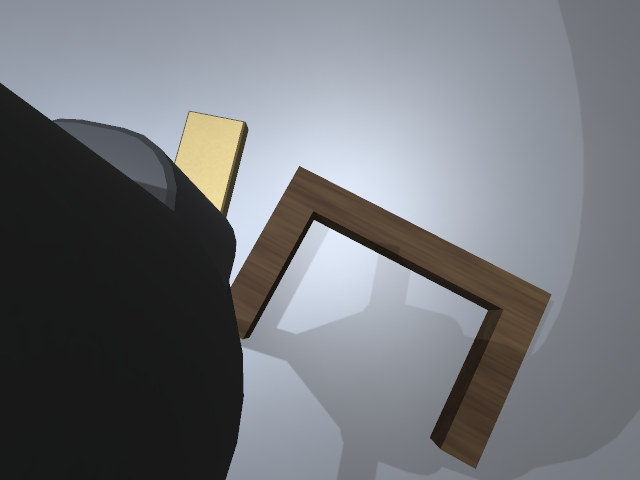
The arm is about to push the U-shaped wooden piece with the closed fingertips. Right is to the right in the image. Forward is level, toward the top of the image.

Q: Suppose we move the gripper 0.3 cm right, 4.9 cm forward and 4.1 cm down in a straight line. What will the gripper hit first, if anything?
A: The U-shaped wooden piece
